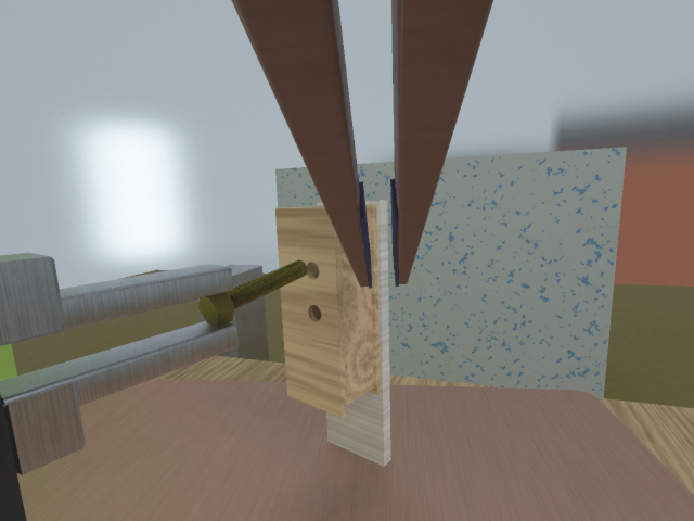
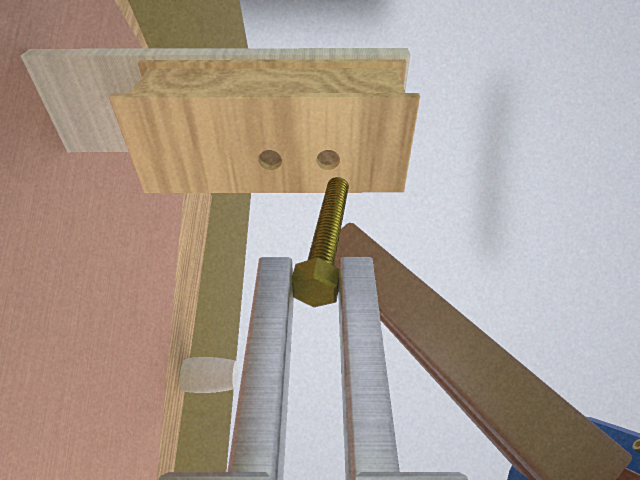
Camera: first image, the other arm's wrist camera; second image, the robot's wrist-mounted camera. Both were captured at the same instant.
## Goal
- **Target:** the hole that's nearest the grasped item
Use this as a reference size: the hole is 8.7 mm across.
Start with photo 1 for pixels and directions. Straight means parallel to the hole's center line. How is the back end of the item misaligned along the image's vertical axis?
Tilted down

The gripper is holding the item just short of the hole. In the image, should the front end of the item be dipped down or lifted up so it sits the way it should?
down

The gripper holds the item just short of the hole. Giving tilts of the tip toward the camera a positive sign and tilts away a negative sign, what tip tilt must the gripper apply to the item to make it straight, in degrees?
-2.5°

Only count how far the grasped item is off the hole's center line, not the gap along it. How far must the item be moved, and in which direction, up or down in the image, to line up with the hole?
2.5 mm down

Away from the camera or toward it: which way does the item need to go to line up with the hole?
away

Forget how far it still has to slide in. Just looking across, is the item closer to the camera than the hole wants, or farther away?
closer

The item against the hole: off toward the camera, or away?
toward the camera
